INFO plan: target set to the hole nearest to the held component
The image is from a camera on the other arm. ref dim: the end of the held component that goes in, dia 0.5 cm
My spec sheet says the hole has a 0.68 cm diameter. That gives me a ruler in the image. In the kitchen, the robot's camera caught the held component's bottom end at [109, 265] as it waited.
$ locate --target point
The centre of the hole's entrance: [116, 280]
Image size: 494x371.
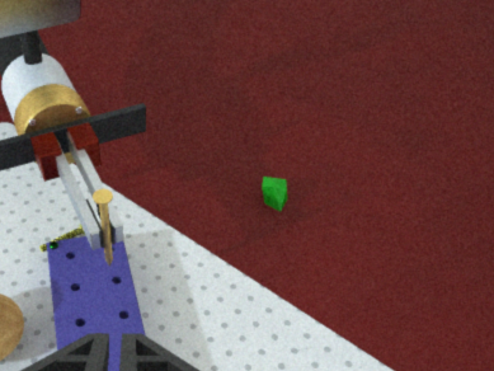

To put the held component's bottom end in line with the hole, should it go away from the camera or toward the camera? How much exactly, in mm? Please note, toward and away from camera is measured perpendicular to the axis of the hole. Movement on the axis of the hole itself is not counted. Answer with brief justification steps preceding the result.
Lower end at [109, 265], hole at [116, 280]
Gap along the axis ≈ 18.3 mm
Pushed straight in, it lands at [111, 282]
Its miss has a component of 1.4 px toward the camera
Scale that way ≈ 1.15 px/mm
Offset = 1.4 / 1.15 = 1.2 mm
=> 1.2 mm away
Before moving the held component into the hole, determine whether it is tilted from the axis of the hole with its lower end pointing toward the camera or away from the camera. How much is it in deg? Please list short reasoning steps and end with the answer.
Lower end at [109, 265]
50 mm back along its center line: [104, 214]
If it were straight, that would be at [103, 212]
The difference has a component of 2.3 px toward the camera
At about 1.23 px/mm, that's 2.3 / 1.23 = 1.9 mm
Its tail end leans asin(1.9 / 50) = 2° that way, so its lower end points away from the camera
=> 2 deg away
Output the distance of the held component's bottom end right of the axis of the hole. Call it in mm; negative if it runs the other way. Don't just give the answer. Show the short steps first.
Lower end at [109, 265], hole at [116, 280]
Gap along the axis ≈ 18.3 mm
Pushed straight in, it lands at [111, 282]
Its miss has a component of 5.5 px left
Scale that way ≈ 1.44 px/mm
Offset = 5.5 / 1.44 = 3.8 mm
=> -3.8
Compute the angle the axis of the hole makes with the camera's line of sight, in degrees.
37
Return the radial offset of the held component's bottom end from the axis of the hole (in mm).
4.0
